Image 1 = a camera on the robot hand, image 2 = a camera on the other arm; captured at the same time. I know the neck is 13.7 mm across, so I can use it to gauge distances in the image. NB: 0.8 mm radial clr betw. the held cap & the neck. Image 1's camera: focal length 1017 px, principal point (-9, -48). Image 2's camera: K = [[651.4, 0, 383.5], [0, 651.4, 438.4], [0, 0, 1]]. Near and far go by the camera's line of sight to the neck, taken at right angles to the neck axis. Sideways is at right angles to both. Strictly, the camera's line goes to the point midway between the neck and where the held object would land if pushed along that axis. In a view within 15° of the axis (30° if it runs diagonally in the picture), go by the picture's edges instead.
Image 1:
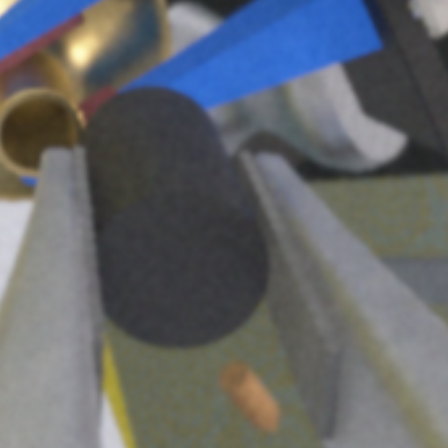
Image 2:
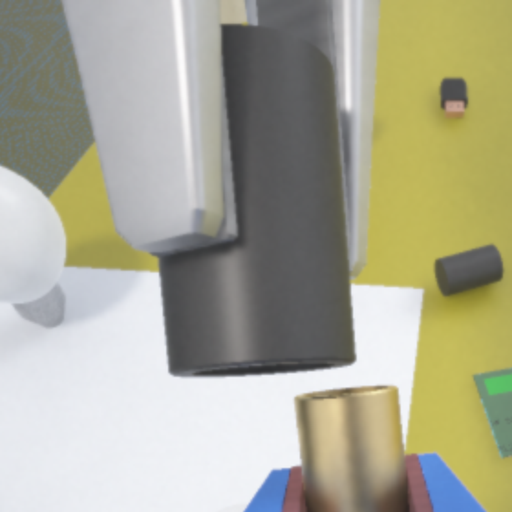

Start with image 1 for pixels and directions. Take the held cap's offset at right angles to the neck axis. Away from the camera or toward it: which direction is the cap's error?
Away from the camera.

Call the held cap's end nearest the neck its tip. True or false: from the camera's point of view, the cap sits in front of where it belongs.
False

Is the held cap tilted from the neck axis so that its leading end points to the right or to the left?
right

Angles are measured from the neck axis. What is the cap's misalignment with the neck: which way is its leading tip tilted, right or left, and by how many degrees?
Right, 6 degrees
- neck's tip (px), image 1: (37, 134)
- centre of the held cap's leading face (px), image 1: (149, 151)
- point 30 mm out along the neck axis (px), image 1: (63, 238)
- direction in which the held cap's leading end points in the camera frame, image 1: [0.04, -0.25, 0.97]
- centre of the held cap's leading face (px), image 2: (265, 370)
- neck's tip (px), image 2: (345, 390)
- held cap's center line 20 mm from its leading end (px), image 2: (249, 182)
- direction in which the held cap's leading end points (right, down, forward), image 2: [0.08, 1.00, 0.05]
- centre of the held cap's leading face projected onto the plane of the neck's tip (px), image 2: (269, 406)
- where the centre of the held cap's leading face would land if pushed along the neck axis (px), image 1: (143, 139)

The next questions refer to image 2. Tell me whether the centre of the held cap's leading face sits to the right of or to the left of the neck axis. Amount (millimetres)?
left, 9.2 mm

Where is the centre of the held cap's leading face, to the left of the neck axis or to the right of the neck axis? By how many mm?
left, 9.2 mm

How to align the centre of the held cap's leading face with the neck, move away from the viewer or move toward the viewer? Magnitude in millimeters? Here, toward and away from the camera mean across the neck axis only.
away, 12.4 mm
